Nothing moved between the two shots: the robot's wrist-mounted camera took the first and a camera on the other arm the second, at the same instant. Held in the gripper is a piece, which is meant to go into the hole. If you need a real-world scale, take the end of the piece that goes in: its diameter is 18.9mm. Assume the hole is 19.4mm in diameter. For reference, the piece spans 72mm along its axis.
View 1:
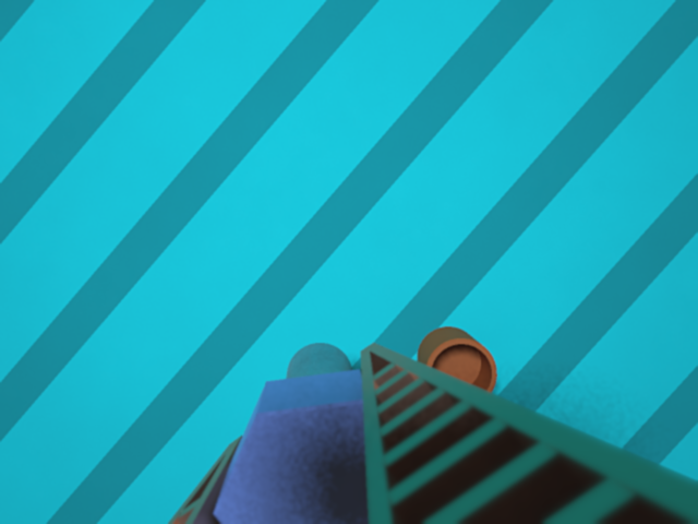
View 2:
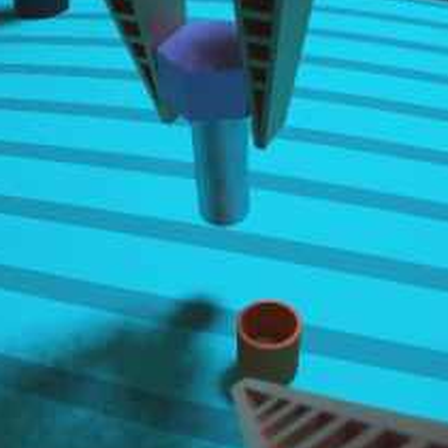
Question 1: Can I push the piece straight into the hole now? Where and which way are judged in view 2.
Not yet. Tilt the piece's tail end 5.0 deg away from the viewer, pivoting on its leading end. Shift the piece 15.8 mm to the right and 41.4 mm toward the viewer. Then push it straight in.
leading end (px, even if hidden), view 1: (319, 373)
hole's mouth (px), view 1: (461, 374)
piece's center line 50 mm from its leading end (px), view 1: (322, 443)
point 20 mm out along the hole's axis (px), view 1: (475, 391)
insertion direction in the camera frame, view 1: [0.01, -0.04, 1.00]
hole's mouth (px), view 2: (269, 322)
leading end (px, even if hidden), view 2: (224, 212)
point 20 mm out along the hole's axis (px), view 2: (270, 282)
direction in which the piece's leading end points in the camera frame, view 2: [0.08, 0.61, 0.79]
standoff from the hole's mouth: 15.3 mm
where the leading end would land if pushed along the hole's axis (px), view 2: (225, 242)
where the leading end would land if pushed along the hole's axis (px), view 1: (323, 361)
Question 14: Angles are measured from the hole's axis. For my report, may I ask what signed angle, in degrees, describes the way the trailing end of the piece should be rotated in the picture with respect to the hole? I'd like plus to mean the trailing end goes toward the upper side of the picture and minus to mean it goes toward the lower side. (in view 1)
+2.5°
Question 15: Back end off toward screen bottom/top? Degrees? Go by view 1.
Toward screen bottom, 2.5°
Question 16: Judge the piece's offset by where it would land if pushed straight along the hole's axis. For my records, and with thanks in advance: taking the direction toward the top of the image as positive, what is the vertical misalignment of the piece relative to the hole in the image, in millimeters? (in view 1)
+3.9 mm
